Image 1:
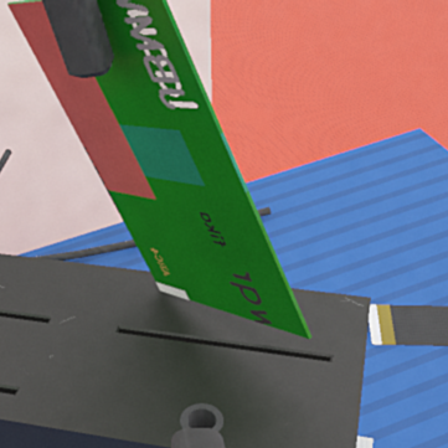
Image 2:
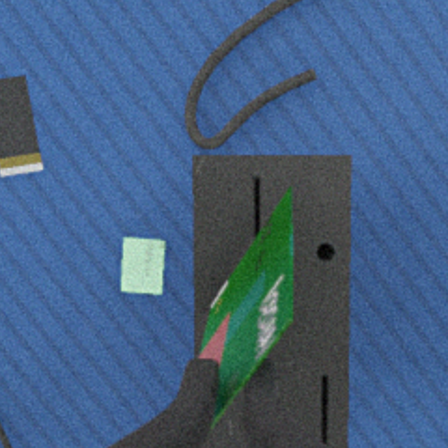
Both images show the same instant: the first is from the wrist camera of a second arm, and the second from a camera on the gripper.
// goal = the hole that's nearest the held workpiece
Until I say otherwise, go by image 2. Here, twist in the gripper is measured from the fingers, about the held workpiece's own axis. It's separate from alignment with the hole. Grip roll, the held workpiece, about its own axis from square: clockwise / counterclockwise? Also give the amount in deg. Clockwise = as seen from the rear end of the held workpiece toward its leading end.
32 degrees clockwise
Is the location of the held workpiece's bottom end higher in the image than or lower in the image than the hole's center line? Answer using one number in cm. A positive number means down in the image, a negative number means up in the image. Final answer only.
-0.15
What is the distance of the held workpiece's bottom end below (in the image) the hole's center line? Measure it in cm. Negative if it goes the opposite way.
-0.15
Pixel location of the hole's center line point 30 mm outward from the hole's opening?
[255, 256]
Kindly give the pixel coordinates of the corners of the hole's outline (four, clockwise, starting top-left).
[254, 179], [259, 179], [259, 323], [255, 323]
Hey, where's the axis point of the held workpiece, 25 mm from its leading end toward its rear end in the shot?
[244, 281]
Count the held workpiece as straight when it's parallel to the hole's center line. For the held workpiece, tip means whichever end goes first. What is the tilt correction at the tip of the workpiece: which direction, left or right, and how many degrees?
Left, 2°
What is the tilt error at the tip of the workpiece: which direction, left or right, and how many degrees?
Right, 2°
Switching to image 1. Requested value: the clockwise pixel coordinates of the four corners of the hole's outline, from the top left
[122, 327], [328, 355], [327, 360], [120, 331]
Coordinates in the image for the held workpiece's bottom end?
[229, 312]
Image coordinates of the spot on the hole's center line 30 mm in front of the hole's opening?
[220, 254]
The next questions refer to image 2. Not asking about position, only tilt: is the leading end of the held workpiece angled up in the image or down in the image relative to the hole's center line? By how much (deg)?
22 degrees up
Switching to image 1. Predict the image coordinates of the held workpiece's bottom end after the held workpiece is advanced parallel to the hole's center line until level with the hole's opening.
[229, 337]
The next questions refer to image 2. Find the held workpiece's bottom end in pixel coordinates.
[249, 249]
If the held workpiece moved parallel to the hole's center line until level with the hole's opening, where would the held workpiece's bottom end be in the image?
[250, 248]
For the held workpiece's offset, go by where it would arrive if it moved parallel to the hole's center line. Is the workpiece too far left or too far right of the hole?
left
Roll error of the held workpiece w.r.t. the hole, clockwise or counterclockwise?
clockwise
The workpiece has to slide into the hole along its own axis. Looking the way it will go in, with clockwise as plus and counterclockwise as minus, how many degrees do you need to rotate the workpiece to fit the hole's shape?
-32°
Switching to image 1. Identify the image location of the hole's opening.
[221, 343]
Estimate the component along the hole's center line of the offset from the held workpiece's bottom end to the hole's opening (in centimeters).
0.91
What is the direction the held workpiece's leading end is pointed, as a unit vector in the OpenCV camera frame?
[0.42, 0.74, 0.52]
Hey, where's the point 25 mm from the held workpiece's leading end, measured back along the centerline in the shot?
[191, 234]
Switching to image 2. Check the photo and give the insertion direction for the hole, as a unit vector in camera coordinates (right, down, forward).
[0.00, -0.08, 1.00]
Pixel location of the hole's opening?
[257, 252]
